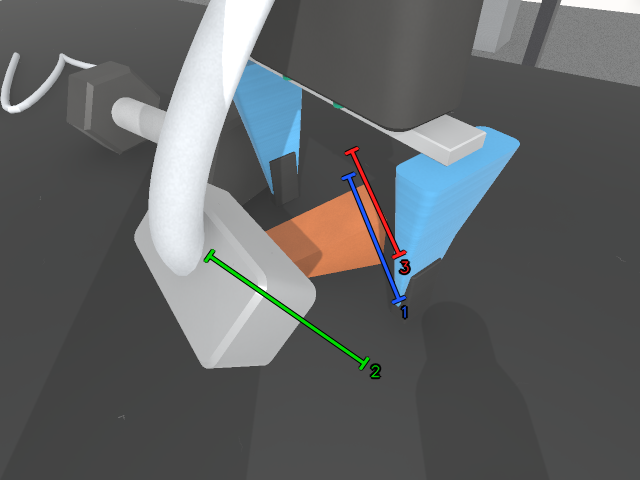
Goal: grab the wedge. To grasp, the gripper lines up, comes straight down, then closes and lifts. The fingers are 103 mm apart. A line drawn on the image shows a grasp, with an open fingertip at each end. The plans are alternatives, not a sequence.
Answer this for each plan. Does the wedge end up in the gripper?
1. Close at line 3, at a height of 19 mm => No
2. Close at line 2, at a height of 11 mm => No
